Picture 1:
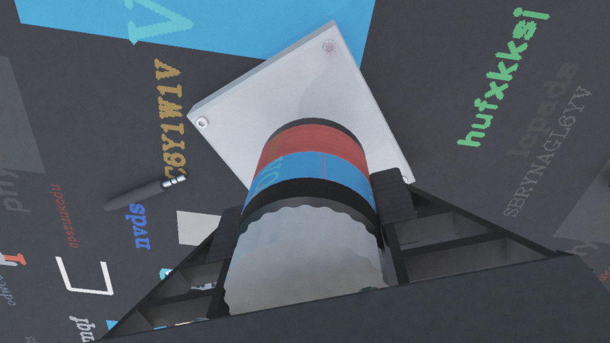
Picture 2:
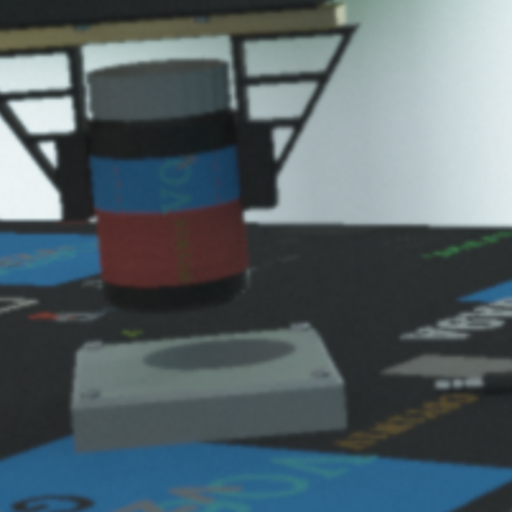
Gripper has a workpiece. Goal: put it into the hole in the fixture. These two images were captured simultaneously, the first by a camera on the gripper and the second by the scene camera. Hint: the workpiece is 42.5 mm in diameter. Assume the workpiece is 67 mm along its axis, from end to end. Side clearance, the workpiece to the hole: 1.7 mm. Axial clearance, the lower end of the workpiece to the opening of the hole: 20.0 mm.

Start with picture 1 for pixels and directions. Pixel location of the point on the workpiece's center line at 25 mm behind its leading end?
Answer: (311, 200)

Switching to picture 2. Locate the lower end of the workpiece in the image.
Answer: (177, 297)

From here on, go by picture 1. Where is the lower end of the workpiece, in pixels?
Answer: (313, 164)

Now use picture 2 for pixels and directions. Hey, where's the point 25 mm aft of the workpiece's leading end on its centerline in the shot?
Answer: (169, 212)

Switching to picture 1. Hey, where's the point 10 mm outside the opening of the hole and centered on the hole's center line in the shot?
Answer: (306, 184)

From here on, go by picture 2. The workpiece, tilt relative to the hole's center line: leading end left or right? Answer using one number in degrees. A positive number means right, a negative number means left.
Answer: 0

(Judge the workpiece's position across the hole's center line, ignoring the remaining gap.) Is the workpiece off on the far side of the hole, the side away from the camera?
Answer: No

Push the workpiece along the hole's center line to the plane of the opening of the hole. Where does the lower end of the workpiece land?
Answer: (182, 365)

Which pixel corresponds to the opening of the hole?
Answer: (219, 353)

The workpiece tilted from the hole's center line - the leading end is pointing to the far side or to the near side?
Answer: Far side

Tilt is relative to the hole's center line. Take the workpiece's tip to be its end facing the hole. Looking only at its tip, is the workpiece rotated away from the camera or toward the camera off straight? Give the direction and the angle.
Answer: Away from the camera, 3°

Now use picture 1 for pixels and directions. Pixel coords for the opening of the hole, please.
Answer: (307, 172)

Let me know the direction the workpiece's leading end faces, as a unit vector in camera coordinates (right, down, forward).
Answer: [0.05, -0.51, 0.86]

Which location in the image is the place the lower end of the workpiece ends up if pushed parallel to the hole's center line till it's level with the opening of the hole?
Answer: (313, 140)

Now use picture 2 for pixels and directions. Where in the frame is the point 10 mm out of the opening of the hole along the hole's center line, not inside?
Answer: (216, 320)

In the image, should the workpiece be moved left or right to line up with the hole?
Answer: Right

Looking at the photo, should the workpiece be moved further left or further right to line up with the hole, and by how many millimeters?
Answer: Further right, 10.9 mm
